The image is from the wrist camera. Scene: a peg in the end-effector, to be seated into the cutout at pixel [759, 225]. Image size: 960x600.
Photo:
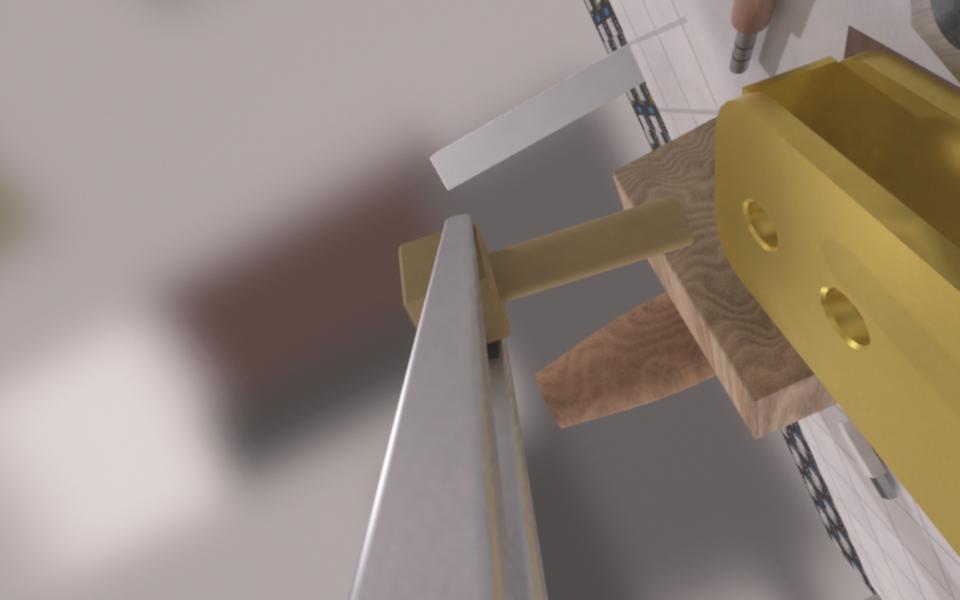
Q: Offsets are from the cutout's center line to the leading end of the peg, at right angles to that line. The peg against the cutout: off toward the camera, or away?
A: toward the camera

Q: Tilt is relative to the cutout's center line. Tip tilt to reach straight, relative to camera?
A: 3° away from the camera.

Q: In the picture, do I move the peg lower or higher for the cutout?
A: Move it lower in the picture.

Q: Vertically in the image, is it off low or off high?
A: High

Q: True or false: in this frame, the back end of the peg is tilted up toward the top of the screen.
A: True

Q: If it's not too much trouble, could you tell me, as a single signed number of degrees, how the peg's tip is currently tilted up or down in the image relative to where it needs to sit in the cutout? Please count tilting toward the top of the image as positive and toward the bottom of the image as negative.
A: -2°
